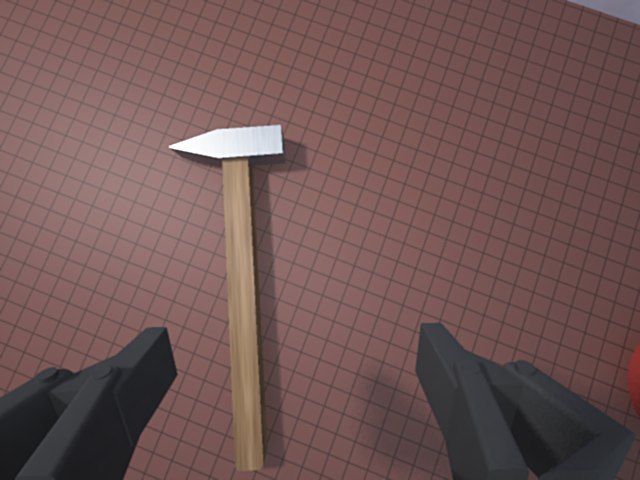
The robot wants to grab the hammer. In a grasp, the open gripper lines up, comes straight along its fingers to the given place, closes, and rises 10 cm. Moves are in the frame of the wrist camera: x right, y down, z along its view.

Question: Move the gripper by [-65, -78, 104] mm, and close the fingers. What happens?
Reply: It's held firmly, and lifts cleanly.

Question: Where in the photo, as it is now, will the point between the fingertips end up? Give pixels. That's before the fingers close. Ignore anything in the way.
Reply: [218, 189]

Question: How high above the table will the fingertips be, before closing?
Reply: 11 mm
